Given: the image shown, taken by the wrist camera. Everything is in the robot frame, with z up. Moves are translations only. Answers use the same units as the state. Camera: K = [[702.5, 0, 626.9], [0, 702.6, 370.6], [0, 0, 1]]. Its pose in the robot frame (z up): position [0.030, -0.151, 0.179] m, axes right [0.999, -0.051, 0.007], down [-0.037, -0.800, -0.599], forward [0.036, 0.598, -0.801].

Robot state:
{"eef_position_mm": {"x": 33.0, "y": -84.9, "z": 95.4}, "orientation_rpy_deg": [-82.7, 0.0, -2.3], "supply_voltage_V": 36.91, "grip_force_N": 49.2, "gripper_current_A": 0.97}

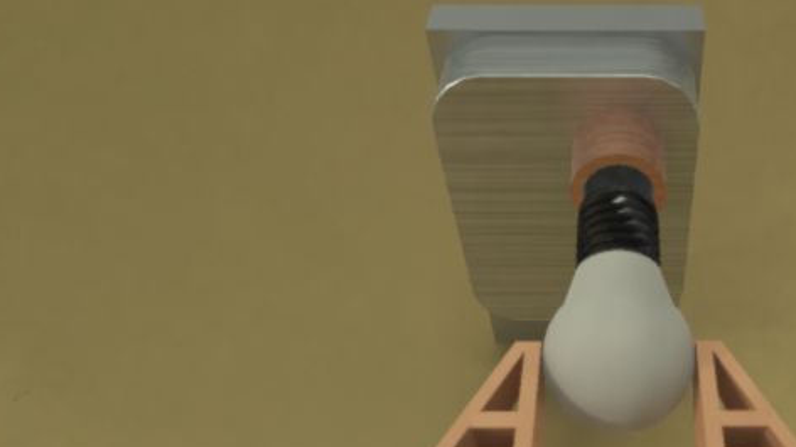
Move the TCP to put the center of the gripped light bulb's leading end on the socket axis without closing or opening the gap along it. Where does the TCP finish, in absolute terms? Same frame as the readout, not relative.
{"x": 33.1, "y": -84.9, "z": 82.1}
